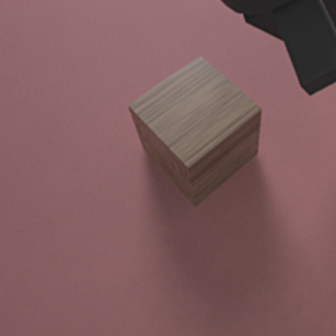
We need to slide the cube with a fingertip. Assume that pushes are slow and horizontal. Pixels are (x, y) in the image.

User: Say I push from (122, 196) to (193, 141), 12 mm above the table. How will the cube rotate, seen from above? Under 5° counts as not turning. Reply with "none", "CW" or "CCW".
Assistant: none
